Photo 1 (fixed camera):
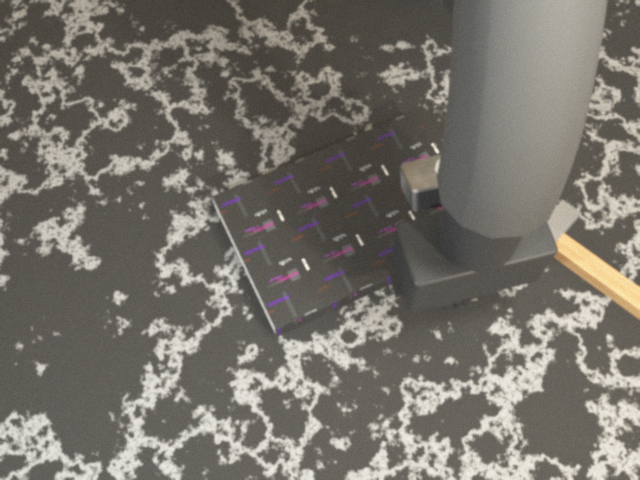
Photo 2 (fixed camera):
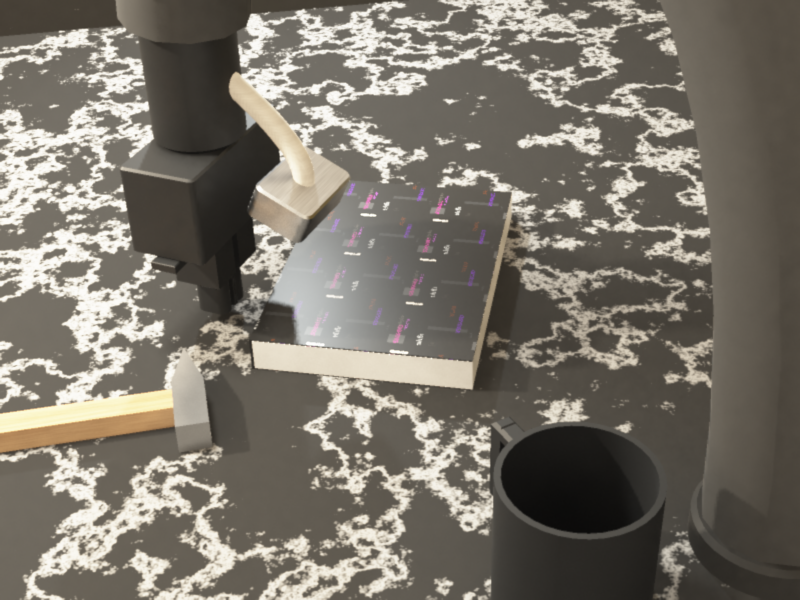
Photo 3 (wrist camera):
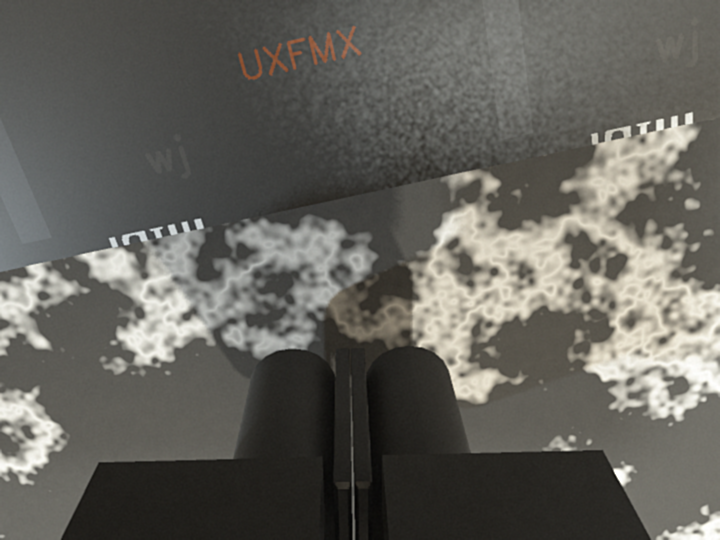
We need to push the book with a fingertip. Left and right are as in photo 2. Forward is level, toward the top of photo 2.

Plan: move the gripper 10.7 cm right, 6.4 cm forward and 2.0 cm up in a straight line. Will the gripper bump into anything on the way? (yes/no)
yes
